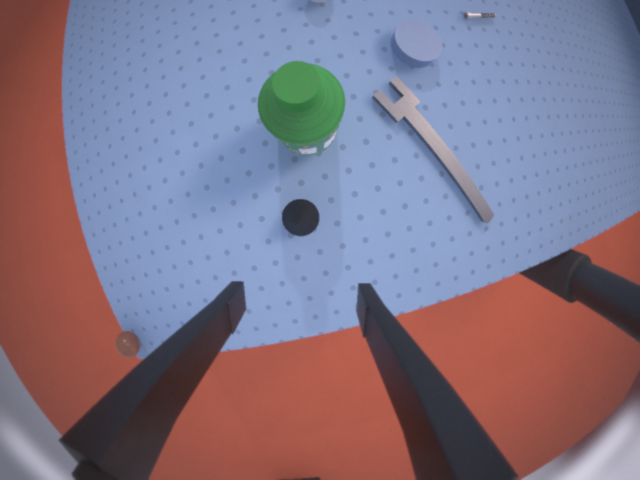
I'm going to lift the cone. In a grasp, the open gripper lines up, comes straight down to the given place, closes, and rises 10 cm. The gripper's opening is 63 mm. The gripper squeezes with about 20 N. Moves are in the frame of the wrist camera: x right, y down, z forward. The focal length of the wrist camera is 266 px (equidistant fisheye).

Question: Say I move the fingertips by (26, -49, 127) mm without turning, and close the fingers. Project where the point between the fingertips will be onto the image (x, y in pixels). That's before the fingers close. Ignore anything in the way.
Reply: (335, 223)

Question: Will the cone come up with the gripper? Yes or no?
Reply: No

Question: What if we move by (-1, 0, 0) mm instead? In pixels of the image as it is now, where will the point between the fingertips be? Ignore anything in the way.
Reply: (298, 296)

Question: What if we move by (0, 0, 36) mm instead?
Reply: (304, 286)

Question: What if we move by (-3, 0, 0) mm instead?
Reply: (294, 297)

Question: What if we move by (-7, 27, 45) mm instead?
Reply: (295, 319)

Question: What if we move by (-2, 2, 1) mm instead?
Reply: (297, 301)

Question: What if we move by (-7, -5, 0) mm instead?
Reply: (288, 288)

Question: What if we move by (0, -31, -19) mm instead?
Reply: (297, 241)

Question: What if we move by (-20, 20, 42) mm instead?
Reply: (277, 311)
